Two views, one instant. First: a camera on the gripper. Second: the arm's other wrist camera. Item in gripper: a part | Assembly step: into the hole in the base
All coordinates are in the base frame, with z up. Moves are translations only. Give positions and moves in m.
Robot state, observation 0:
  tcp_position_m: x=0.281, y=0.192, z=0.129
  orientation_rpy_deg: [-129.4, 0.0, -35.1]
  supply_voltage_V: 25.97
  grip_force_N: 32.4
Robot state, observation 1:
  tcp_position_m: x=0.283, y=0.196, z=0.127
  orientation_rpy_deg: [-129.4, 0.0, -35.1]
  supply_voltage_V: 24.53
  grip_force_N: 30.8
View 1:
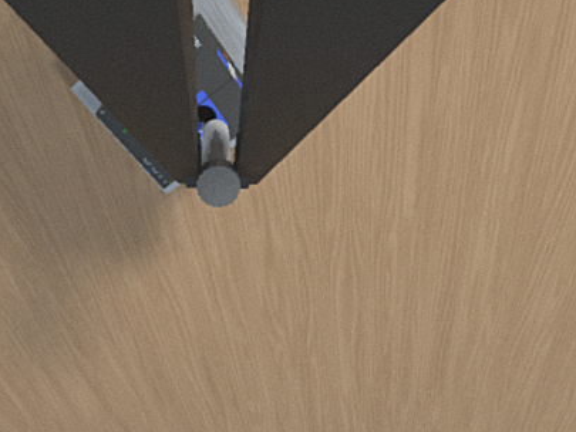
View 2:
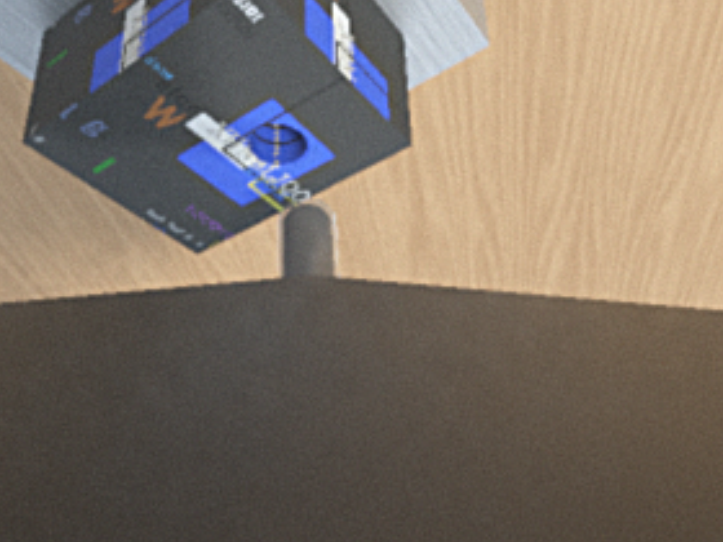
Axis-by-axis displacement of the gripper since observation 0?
x=0.002, y=0.004, z=-0.002
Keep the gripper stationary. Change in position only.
x=0.000, y=0.000, z=0.000
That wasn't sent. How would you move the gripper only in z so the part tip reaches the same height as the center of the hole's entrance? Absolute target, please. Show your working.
Now at x=0.283, y=0.196, z=0.127
Move by x=0.000, y=0.000, z=-0.016
x: 0.283 + 0.000 = 0.283
y: 0.196 + 0.000 = 0.196
z: 0.127 - 0.016 = 0.111
Answer: x=0.283, y=0.196, z=0.111
